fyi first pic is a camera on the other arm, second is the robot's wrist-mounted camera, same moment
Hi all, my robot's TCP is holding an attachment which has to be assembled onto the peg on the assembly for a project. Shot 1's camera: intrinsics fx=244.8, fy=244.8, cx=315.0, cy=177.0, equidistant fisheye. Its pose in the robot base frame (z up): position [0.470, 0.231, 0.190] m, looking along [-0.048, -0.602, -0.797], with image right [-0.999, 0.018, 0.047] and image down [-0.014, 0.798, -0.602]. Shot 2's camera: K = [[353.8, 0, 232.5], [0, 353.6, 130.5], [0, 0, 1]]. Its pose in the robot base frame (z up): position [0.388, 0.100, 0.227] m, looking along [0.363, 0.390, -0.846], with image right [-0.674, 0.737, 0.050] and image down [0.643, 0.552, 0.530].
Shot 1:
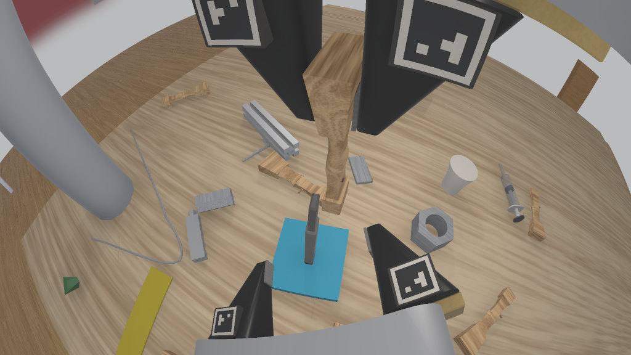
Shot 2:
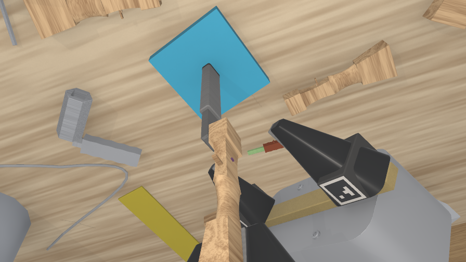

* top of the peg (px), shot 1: [314, 200]
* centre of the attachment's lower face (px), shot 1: [334, 200]
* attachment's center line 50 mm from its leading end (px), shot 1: [338, 134]
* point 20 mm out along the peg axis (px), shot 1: [316, 177]
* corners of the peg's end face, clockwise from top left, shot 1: [312, 192], [319, 193], [316, 209], [309, 207]
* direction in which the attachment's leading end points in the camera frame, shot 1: [0.04, 0.54, 0.84]
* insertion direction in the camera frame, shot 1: [-0.05, 0.60, 0.80]
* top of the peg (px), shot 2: [210, 144]
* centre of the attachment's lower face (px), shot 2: [224, 131]
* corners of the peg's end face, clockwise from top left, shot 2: [201, 139], [207, 135], [219, 148], [213, 152]
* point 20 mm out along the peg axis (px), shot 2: [210, 169]
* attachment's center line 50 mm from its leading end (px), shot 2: [228, 215]
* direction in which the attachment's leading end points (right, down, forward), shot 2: [-0.05, -0.62, 0.78]
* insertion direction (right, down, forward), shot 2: [-0.05, -0.53, 0.85]
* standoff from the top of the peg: 1.1 mm
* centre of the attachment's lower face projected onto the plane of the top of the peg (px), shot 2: [224, 130]
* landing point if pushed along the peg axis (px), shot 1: [334, 201]
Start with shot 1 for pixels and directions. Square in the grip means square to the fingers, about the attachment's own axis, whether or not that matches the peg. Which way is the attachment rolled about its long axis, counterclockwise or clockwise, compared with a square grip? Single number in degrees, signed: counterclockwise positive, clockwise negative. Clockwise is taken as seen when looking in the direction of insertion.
0
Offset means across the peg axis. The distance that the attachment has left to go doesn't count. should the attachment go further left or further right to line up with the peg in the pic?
further left
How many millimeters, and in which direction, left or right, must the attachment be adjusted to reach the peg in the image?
10.5 mm, left
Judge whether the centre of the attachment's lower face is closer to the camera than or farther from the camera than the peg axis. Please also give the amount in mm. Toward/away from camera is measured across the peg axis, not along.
farther, 1.6 mm
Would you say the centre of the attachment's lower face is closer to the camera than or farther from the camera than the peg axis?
farther
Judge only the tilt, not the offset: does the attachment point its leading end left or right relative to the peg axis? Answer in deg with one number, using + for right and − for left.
4
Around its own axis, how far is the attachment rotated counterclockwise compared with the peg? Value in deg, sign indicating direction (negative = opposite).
-8
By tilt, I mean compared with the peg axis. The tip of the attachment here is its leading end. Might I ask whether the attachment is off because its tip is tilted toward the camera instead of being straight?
No
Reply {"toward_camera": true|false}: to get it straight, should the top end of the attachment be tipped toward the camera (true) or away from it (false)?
{"toward_camera": false}
